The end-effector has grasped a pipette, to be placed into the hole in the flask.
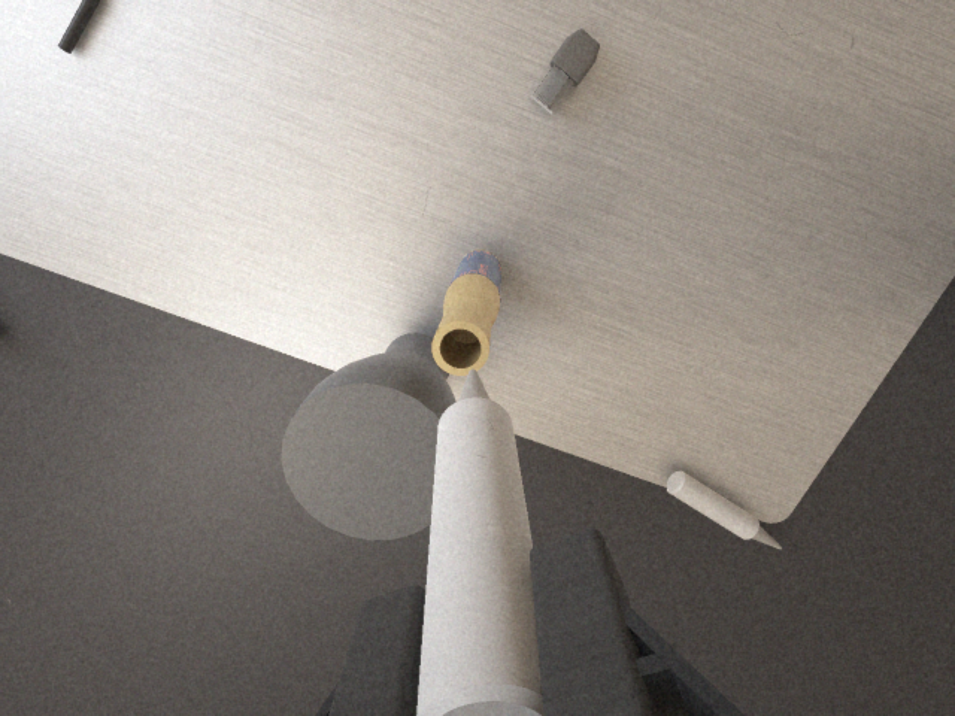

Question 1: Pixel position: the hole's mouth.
[460, 348]

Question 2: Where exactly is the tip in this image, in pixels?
[473, 373]

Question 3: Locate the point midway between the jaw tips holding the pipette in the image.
[491, 597]

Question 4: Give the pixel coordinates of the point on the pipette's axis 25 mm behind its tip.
[475, 432]

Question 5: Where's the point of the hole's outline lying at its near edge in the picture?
[464, 329]

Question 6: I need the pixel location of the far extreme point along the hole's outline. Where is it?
[456, 368]

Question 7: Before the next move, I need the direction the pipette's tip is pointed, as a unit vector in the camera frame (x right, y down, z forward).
[-0.03, -0.42, 0.91]

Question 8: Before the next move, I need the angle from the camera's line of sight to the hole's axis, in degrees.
19.0

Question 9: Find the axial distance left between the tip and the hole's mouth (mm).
26.2

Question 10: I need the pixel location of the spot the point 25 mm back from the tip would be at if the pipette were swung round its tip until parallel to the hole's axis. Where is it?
[465, 420]

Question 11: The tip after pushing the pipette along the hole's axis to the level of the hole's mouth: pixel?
[478, 339]

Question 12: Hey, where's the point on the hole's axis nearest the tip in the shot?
[451, 384]

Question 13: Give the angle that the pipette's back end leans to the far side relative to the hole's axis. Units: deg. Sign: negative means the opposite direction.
4.7

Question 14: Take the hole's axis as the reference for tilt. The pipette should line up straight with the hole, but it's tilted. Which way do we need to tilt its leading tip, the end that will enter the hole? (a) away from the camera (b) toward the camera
a

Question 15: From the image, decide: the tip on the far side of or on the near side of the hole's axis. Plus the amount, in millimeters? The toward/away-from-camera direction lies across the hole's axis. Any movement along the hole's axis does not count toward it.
3.8 mm to the near side

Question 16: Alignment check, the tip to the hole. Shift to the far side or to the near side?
far side

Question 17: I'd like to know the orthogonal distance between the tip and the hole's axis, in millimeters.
5.8
